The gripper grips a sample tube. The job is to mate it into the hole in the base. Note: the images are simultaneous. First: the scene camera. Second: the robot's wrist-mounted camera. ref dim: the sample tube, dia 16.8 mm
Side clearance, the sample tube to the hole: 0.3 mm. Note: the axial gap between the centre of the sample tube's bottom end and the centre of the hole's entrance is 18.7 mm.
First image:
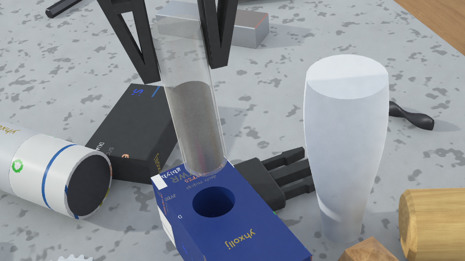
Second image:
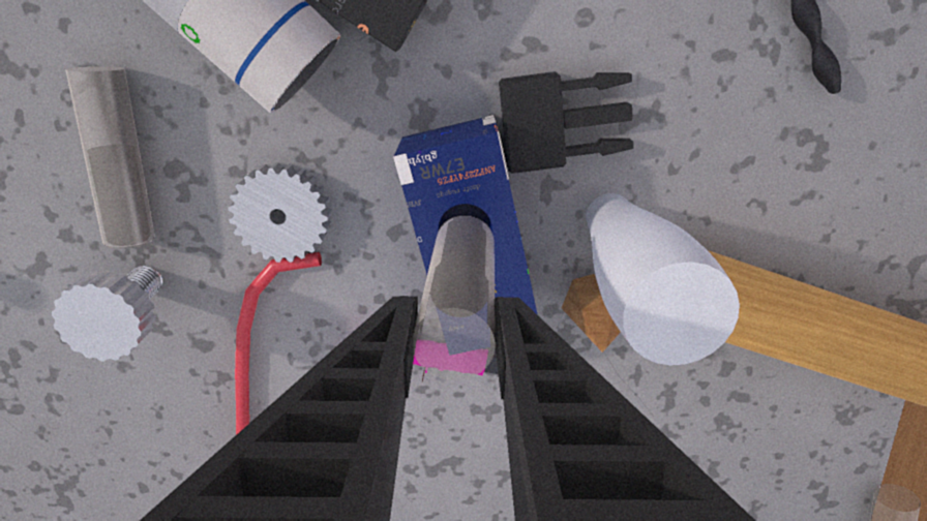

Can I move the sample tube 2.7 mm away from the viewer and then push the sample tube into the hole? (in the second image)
Not yet. Tilt the sample tube's back end 3° to the right, pivoting on its leading end. Then make that move, and push it straight in.
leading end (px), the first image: (206, 162)
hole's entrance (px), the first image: (213, 201)
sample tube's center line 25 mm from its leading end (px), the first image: (194, 112)
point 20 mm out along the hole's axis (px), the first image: (207, 164)
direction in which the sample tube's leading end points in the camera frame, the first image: [0.14, 0.77, 0.63]
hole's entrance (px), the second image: (465, 229)
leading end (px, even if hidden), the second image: (465, 242)
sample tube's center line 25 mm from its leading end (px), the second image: (461, 276)
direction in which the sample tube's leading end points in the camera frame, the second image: [0.04, -0.38, 0.92]
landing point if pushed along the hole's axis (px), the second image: (464, 221)
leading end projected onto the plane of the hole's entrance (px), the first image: (211, 197)
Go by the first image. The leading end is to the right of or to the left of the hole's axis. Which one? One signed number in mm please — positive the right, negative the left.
-0.5
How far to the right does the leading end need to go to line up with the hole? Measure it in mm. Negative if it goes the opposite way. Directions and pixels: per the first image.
0.5
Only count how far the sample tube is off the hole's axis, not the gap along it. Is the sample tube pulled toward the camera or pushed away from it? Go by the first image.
pushed
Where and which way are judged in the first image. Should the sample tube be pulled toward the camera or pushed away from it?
pulled
